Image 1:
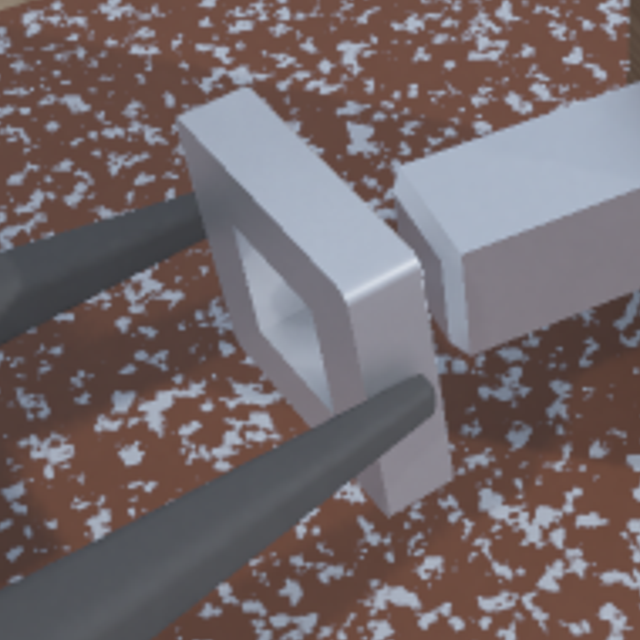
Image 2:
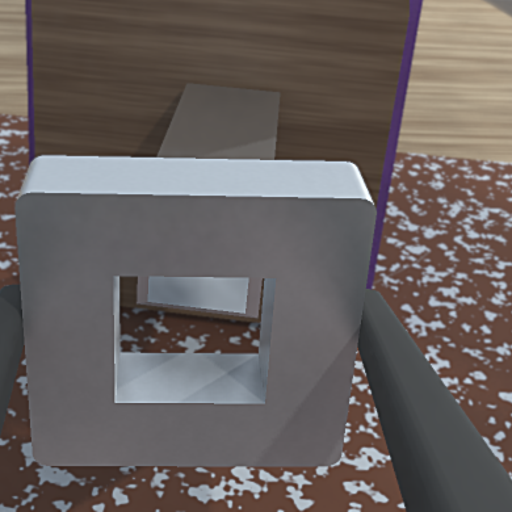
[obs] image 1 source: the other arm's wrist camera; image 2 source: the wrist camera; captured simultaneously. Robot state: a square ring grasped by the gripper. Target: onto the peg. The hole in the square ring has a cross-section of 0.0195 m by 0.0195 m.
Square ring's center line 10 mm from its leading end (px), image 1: [284, 320]
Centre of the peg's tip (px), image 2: [199, 265]
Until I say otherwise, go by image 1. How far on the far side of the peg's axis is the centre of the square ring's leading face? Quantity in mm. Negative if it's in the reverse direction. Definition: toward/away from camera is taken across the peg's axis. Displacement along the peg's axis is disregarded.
-1
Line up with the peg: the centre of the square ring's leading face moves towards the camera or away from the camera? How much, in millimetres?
1 mm away
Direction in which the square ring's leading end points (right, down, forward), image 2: [-0.03, -0.43, 0.90]
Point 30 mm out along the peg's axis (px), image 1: [205, 347]
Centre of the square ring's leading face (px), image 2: [191, 295]
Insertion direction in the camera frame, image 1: [0.87, -0.37, 0.32]
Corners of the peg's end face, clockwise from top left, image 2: [151, 215], [254, 227], [245, 313], [147, 301]
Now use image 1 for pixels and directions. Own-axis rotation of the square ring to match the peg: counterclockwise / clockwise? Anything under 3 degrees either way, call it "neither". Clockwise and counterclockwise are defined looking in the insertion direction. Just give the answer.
neither
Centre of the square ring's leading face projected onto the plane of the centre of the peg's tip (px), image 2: [200, 258]
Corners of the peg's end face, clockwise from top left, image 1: [392, 191], [441, 261], [449, 341], [403, 272]
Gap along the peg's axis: 10 mm
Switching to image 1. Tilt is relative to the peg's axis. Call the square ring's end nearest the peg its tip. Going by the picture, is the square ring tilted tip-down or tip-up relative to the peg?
tip-up
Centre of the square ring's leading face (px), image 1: [351, 286]
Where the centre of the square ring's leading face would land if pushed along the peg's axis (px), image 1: [420, 260]
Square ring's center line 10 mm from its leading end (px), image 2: [192, 342]
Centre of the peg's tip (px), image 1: [421, 267]
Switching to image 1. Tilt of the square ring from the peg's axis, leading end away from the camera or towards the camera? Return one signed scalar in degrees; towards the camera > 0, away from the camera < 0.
-5
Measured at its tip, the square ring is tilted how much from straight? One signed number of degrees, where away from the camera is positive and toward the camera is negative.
+5°
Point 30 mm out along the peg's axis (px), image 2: [168, 403]
